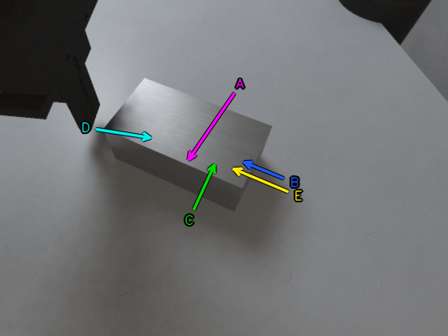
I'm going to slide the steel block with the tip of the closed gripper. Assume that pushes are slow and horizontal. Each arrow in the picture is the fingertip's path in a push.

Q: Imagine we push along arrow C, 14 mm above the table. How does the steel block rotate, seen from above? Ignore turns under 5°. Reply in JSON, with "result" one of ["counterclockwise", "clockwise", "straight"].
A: {"result": "counterclockwise"}
